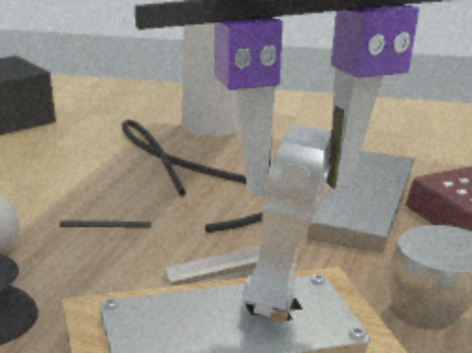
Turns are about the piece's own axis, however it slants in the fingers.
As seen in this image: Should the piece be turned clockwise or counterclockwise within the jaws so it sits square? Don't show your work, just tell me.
Counterclockwise

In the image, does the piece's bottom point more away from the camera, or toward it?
Away

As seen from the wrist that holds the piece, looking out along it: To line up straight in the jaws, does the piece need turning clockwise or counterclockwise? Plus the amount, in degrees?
23 degrees counterclockwise

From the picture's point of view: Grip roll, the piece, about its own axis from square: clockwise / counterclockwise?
Clockwise
